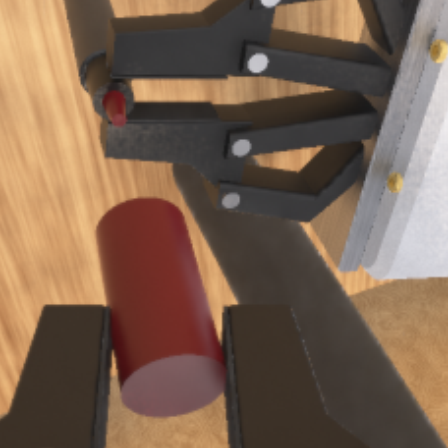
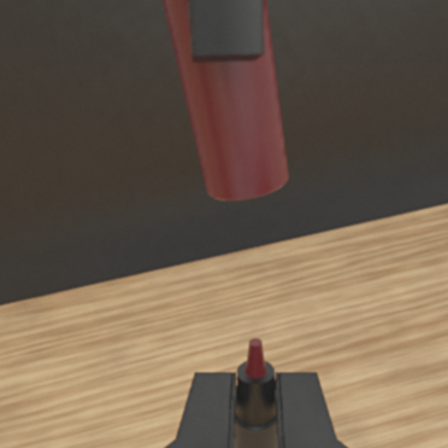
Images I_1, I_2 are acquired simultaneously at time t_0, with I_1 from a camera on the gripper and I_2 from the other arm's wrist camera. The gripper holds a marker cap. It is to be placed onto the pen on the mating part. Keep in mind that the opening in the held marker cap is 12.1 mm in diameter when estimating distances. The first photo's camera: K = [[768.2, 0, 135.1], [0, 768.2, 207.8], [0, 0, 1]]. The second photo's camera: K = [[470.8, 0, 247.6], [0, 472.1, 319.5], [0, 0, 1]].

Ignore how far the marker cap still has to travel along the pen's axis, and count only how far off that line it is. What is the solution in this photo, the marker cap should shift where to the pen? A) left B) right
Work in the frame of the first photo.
B

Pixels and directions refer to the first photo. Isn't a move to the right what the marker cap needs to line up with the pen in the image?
Yes

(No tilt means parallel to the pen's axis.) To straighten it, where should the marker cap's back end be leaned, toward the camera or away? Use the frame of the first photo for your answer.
It should be leaned toward the camera.

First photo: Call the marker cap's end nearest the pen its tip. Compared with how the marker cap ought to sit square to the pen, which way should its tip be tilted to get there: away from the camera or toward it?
Away from the camera

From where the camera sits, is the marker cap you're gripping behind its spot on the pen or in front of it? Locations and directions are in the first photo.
Behind

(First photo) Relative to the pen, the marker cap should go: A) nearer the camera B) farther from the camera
A
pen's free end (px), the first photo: (119, 120)
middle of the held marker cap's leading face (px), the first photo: (140, 229)
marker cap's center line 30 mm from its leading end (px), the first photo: (172, 374)
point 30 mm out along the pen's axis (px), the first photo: (140, 199)
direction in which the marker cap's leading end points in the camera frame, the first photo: [-0.15, -0.69, 0.71]
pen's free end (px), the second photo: (255, 342)
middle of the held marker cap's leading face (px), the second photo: (247, 184)
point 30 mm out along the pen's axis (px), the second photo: (255, 221)
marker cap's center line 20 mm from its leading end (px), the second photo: (227, 69)
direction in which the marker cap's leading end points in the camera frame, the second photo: [0.17, 0.80, 0.57]
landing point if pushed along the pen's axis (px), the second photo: (249, 339)
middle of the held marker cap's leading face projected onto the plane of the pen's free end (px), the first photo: (113, 126)
